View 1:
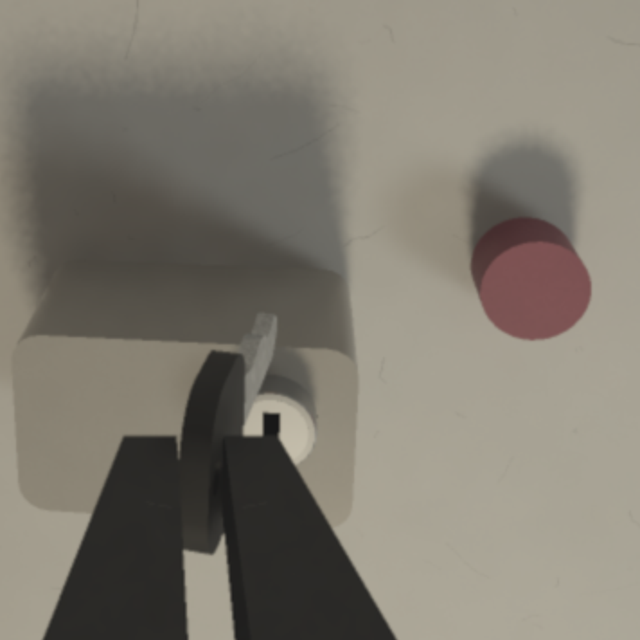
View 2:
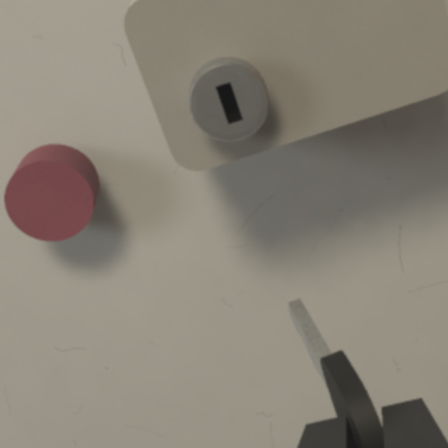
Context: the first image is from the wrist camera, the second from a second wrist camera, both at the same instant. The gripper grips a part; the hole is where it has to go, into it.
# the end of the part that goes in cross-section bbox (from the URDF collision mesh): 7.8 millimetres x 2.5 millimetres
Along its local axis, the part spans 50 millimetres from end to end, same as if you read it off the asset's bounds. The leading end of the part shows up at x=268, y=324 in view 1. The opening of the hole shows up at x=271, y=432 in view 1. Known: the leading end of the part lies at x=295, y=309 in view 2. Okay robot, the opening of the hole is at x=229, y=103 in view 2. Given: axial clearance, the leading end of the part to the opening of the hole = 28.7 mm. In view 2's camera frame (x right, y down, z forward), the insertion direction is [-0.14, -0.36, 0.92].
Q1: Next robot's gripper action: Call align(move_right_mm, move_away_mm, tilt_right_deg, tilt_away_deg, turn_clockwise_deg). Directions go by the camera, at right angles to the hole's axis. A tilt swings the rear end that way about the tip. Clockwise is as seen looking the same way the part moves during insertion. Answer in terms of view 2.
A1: align(-4.9, -35.9, -8, -2, -1)
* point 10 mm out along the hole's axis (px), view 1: x=269, y=462
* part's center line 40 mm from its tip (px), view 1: x=212, y=452
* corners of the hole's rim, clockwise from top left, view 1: x=262, y=411, x=280, y=412, x=279, y=453, x=261, y=452
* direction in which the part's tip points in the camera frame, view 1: [0.27, -0.26, 0.93]
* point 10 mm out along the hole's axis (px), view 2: x=231, y=115
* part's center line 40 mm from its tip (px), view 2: x=360, y=428
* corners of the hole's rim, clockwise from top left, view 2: x=215, y=86, x=230, y=81, x=243, y=119, x=228, y=124
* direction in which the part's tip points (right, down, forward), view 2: [-0.29, -0.35, 0.89]
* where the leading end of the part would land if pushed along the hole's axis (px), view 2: x=281, y=250
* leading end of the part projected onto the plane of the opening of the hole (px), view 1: x=273, y=252
